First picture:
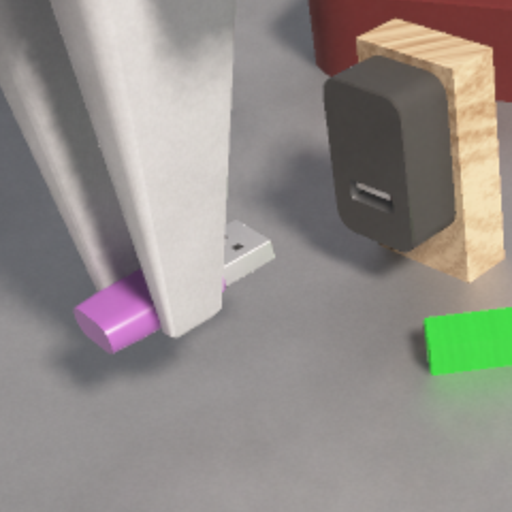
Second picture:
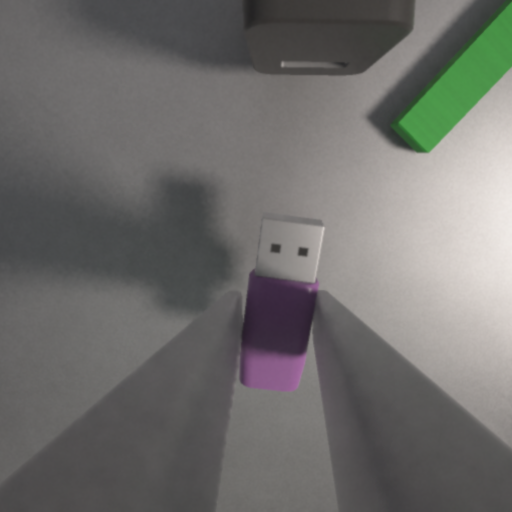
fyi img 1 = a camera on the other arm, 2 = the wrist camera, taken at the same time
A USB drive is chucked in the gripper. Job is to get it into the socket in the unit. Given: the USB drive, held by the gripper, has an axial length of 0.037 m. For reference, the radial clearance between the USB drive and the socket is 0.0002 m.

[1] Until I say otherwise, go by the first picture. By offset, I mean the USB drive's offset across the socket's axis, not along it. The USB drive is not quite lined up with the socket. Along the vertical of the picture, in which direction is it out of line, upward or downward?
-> Upward
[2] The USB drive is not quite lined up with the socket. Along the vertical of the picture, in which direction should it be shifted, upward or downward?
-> Downward
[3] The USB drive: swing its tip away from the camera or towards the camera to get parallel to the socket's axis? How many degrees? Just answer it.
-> 9° away
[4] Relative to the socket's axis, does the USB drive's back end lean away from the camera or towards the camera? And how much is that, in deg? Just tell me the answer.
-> 9° away
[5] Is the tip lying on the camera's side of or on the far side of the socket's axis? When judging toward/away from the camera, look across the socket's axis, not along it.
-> Far side
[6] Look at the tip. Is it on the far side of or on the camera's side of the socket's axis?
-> Far side
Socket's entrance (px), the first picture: (371, 196)
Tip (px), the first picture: (256, 238)
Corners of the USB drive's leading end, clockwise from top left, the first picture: (236, 218), (271, 239), (276, 258), (241, 236)
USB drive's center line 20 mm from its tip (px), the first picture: (170, 286)
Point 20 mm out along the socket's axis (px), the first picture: (302, 238)
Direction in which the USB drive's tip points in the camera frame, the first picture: [0.71, -0.46, 0.53]
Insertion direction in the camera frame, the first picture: [0.62, -0.43, 0.66]
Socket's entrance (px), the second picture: (314, 64)
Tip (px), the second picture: (293, 218)
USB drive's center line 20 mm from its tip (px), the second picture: (279, 311)
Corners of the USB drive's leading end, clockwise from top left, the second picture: (262, 211), (322, 219), (325, 225), (261, 217)
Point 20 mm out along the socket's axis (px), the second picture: (312, 173)
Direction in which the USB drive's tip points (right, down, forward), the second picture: [0.14, -0.95, -0.28]
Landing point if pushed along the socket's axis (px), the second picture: (295, 61)
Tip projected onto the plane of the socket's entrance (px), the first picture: (357, 179)
